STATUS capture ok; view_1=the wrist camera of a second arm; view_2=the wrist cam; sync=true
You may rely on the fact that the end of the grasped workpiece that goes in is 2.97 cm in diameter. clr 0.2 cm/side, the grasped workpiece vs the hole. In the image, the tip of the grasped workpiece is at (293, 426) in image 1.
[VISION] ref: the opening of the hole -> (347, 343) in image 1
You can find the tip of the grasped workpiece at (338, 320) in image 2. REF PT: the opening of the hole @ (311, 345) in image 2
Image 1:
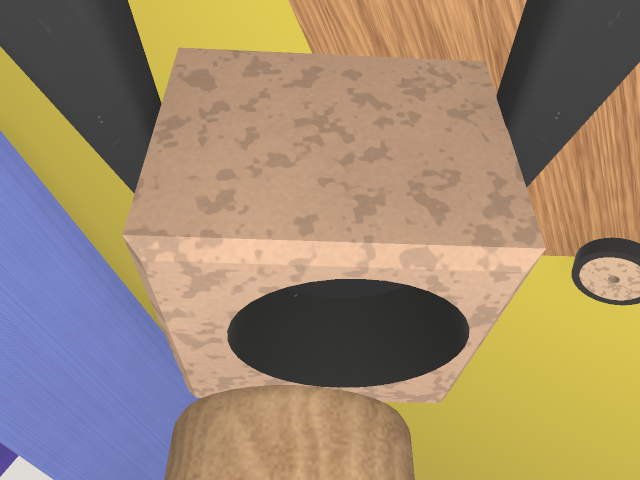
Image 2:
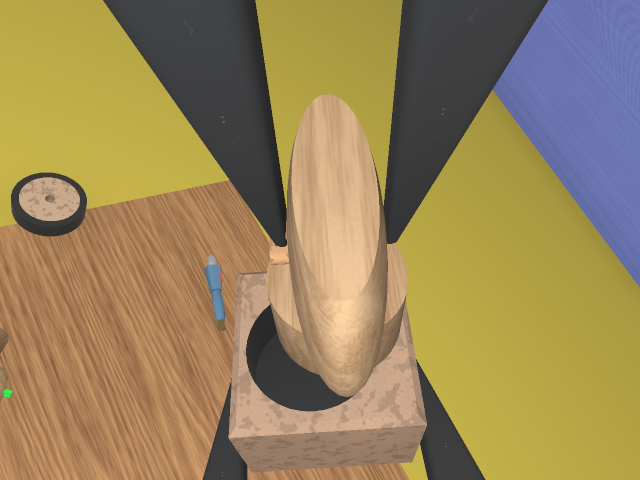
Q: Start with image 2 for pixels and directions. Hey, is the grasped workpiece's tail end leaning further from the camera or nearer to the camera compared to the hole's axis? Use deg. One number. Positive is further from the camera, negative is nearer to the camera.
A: 0
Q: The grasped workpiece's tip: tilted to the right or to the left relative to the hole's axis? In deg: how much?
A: 0 deg
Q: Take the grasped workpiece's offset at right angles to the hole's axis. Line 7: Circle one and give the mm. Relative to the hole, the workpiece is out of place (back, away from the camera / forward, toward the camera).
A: Back, away from the camera, 0.6 mm
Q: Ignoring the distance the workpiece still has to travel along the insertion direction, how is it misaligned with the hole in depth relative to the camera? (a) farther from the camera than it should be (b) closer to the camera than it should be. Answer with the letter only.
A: a
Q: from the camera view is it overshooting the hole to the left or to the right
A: to the right
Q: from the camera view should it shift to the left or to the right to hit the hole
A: to the left
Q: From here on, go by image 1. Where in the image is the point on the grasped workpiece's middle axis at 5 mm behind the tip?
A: (291, 467)
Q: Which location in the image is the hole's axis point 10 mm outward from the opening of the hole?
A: (349, 414)
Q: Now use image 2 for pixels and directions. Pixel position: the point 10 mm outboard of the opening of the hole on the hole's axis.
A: (308, 328)
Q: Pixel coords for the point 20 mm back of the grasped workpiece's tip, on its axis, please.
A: (336, 276)
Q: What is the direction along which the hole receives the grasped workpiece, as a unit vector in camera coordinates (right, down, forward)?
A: [0.05, 0.59, 0.80]
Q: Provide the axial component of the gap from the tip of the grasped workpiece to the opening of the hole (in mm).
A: 11.5
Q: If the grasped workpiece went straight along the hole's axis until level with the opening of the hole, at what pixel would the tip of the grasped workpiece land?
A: (338, 341)
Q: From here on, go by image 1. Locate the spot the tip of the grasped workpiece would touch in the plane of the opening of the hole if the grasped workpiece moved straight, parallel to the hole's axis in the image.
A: (296, 344)
